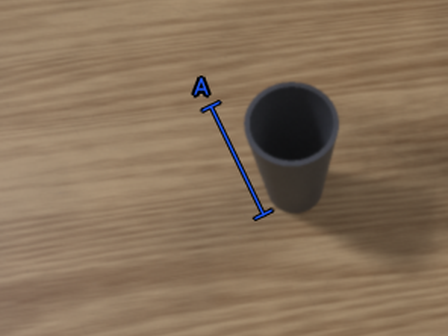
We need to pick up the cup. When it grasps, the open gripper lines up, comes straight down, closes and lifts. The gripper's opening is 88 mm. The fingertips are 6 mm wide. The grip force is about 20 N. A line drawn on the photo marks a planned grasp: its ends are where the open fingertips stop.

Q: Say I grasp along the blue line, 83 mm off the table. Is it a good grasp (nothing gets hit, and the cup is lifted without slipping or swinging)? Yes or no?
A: No
